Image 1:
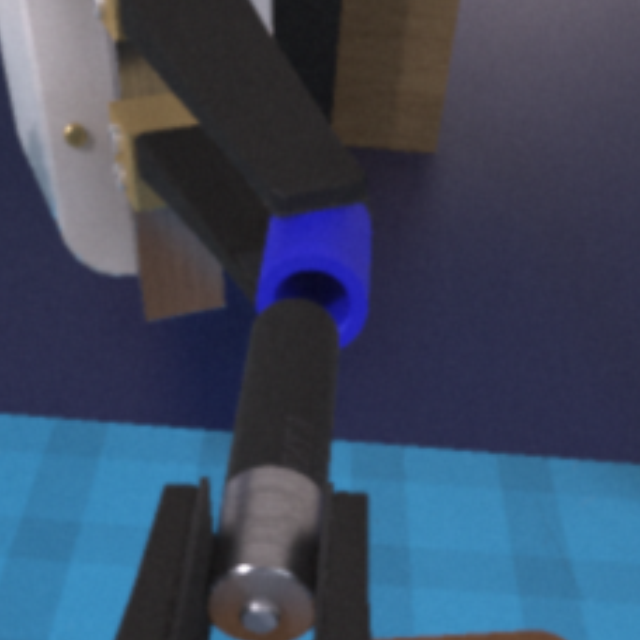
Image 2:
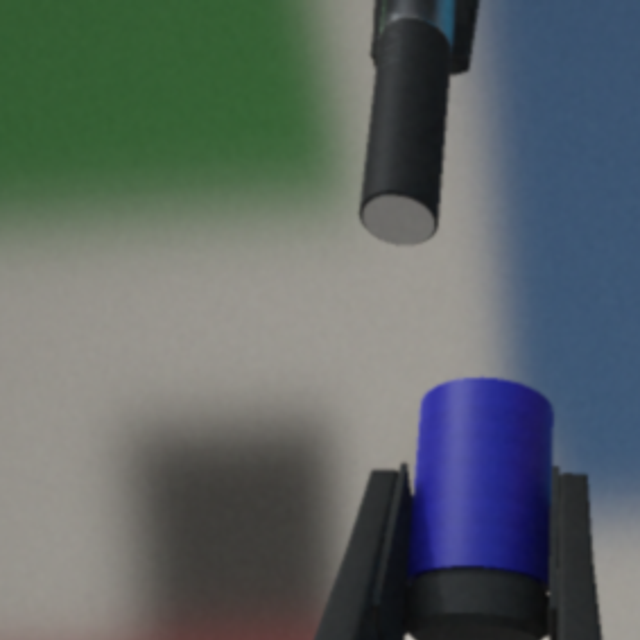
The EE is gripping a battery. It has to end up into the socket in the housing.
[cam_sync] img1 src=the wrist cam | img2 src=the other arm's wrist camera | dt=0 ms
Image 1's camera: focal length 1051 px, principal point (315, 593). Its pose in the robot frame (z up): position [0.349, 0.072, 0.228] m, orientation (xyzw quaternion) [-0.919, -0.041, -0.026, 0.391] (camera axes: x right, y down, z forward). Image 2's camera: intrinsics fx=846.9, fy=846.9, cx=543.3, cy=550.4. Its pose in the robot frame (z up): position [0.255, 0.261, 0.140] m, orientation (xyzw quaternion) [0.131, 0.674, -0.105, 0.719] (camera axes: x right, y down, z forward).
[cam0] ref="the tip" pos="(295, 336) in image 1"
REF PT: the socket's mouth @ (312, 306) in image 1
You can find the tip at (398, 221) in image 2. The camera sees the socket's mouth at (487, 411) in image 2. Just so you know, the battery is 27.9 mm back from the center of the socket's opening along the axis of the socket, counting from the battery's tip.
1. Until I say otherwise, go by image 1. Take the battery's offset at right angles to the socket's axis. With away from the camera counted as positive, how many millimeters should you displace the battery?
12.9 mm
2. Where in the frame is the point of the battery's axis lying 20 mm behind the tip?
(282, 442)
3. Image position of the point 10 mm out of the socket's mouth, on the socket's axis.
(307, 345)
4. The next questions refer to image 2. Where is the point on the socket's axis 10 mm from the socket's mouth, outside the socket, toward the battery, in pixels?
(490, 340)
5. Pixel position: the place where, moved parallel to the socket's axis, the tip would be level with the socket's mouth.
(380, 408)
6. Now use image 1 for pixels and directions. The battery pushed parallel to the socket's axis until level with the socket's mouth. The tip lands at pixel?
(310, 221)
